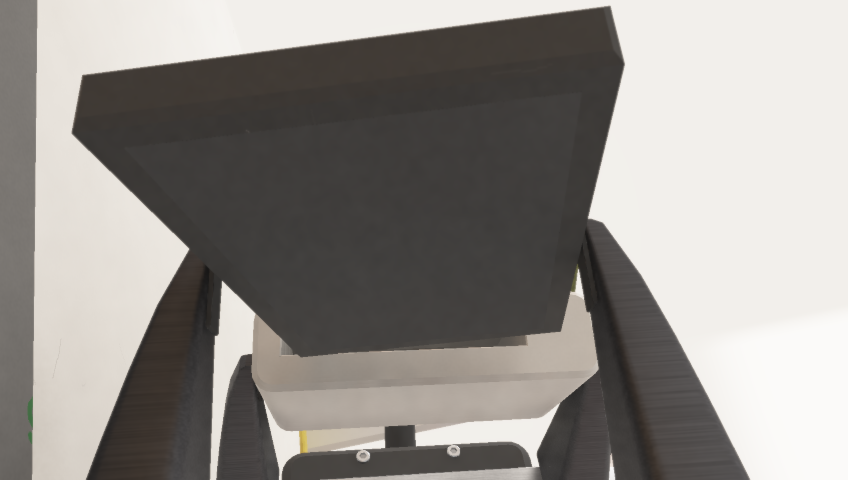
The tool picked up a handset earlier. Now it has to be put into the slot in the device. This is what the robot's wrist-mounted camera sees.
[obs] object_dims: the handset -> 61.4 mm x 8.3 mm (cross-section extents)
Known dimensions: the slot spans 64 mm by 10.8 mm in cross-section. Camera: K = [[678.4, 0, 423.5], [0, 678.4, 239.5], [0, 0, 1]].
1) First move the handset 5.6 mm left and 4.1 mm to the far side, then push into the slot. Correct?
No. Swing the handset's back end 11° right and 4° to the far side, pivoting on its tip. Then make that move, and guide it straight in.
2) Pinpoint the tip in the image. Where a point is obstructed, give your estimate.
[428, 329]
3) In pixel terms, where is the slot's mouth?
[405, 329]
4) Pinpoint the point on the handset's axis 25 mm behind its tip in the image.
[415, 292]
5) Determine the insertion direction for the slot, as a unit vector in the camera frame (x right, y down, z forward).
[-0.09, 0.44, 0.89]
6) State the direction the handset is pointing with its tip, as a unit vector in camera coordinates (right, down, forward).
[0.11, 0.42, 0.90]
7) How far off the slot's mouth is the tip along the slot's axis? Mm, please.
16.5 mm
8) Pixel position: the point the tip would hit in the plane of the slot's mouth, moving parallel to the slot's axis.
[422, 349]
